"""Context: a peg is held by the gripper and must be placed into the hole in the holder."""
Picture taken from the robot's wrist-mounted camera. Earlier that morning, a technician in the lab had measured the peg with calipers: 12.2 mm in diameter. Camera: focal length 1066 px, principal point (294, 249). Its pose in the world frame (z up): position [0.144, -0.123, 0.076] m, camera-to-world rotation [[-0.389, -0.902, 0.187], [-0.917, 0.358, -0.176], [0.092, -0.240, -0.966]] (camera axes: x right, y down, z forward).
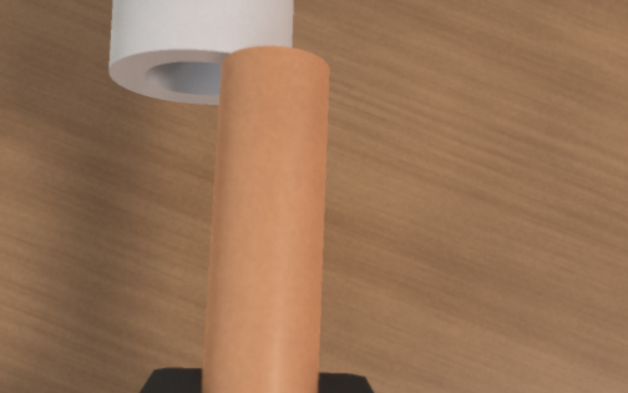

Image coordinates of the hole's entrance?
(200, 79)
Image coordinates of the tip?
(275, 68)
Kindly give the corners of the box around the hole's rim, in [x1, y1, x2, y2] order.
[145, 61, 254, 95]
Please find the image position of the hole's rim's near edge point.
(199, 61)
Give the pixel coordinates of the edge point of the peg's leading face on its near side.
(278, 46)
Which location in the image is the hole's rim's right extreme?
(255, 82)
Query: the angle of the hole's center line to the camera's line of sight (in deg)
72.8°
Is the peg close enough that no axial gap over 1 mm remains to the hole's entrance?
Yes
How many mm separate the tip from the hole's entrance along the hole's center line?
0.7 mm
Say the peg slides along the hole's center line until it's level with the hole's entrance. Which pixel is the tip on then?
(275, 62)
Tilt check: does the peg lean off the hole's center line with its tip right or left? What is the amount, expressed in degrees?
Right, 0.8°
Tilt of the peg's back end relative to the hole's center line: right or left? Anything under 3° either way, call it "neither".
neither
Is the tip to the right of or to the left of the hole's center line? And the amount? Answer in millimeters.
Right, 8.6 mm
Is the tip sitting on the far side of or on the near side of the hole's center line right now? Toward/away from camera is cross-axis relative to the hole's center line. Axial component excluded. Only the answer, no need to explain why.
Near side
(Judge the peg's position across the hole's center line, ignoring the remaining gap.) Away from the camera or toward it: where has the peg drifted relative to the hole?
Toward it
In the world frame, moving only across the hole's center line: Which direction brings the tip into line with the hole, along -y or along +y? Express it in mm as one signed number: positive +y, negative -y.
7.4
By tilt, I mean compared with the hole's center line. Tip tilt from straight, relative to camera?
4.8° away from the camera.
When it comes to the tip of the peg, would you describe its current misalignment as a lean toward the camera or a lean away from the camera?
Away
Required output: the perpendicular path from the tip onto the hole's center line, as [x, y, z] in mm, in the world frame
[4.2, 7.4, -7.9]
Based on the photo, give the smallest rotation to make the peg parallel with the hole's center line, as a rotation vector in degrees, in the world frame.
[-2, -4, 1]
